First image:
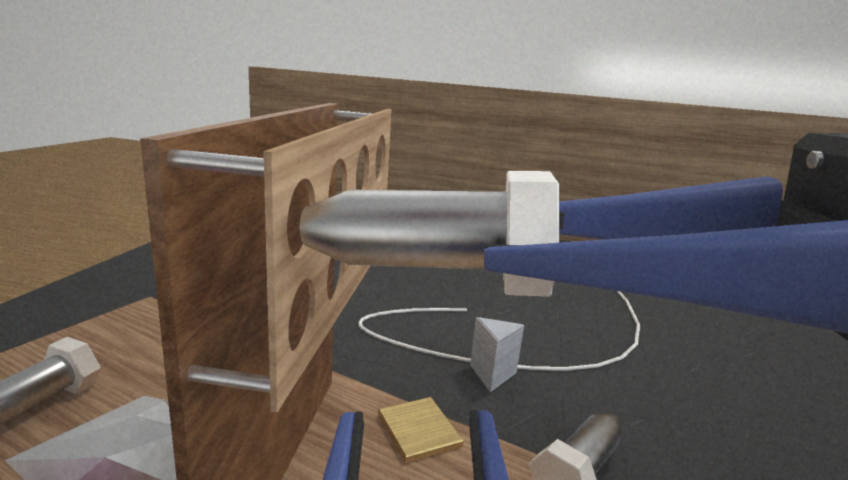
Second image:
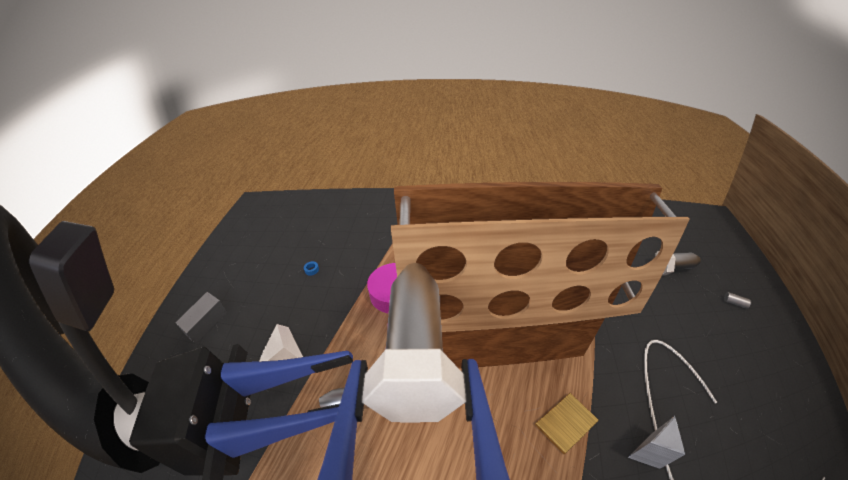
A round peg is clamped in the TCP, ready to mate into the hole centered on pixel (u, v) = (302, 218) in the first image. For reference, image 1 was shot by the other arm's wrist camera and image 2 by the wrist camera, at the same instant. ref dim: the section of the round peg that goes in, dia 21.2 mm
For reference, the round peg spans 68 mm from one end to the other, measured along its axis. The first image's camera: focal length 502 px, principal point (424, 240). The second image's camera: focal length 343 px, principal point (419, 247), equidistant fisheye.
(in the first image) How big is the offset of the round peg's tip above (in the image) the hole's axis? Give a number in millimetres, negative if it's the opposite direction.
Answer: -2.2

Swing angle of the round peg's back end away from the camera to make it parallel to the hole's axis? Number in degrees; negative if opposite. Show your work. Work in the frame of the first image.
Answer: If it were straight, the round peg would be seen about 71° from end-on
It's seen about 69° from end-on
Its back end leans 71 - 69 = 2° toward the camera, so its tip points away from the camera
=> 2

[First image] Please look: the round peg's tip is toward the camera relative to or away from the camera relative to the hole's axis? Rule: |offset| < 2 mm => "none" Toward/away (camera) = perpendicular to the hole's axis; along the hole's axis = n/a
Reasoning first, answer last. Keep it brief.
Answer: The first image: tip at (307, 226), hole at (302, 218)
The second image: tip at (414, 272), hole at (441, 265)
Let g be the gap along the axis, d the offset away from the first image's camera, and s the offset downward in the first image
s ≈ 2.2 mm
In the first image it looks 1.5 mm out along the axis: 0.94 g + 0.33 d = 1.5
In the second image it looks -12.5 mm across the axis (right is positive): 0.93 d - 0.37 s = -12.5
Solving: g = 6.0 mm, d = -12.6 mm
=> Toward

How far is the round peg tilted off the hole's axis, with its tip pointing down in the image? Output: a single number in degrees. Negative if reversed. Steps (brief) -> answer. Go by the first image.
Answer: Tip at (307, 226)
50 mm back along its center line: (483, 230)
If it were straight, that would be at (482, 246)
The difference has a component of 16.0 px up in the image
At about 3.65 px/mm, that's 16.0 / 3.65 = 4.4 mm
Its back end leans asin(4.4 / 50) = 5° that way, so its tip points down in the image
=> 5

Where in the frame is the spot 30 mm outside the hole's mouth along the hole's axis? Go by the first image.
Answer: (397, 229)

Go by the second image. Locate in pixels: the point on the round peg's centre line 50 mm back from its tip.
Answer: (414, 360)

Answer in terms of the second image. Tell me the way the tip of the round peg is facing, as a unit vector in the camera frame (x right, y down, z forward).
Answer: [0.00, -0.58, 0.81]

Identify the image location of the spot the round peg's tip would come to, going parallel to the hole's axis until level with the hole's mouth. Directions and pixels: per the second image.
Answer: (414, 263)

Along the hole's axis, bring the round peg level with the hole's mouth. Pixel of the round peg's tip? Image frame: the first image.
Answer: (286, 223)

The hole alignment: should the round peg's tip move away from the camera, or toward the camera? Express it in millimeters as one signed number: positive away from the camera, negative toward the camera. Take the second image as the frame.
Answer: 1.9

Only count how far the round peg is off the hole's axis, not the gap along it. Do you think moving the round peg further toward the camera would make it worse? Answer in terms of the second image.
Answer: Yes
